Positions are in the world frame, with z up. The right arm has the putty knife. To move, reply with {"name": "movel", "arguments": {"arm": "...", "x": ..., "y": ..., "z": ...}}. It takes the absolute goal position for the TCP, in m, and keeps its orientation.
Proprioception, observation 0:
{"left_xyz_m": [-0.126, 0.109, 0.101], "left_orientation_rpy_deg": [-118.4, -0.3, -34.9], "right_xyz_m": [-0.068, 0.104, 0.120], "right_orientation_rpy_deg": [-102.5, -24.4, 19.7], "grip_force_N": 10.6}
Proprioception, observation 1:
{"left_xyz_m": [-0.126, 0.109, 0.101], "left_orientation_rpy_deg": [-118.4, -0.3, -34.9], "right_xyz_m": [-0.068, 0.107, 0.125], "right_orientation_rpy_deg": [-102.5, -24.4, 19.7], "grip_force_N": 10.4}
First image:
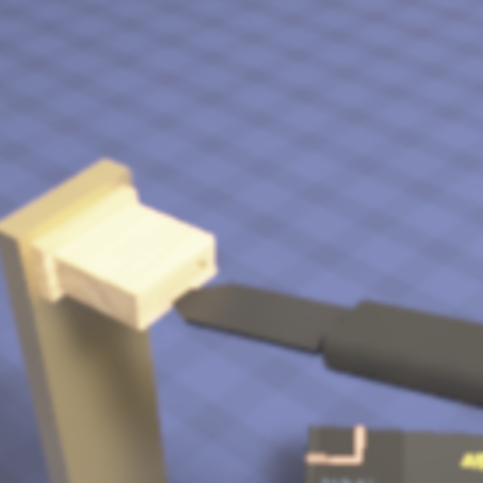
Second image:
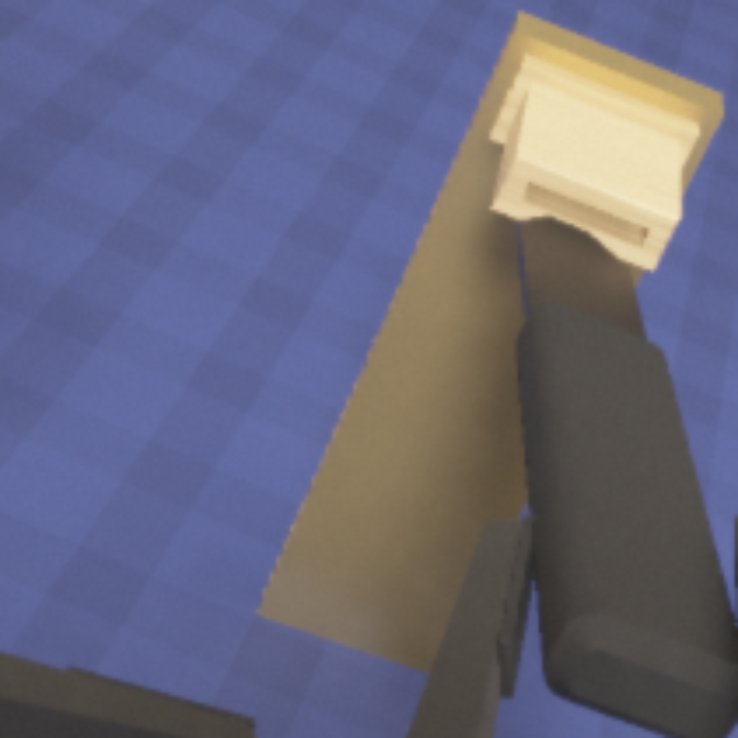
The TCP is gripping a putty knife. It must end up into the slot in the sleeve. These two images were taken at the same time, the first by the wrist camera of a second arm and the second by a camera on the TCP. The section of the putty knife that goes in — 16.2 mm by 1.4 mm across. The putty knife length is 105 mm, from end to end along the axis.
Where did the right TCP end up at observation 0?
[-0.068, 0.104, 0.120]
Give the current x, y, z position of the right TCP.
[-0.068, 0.107, 0.125]
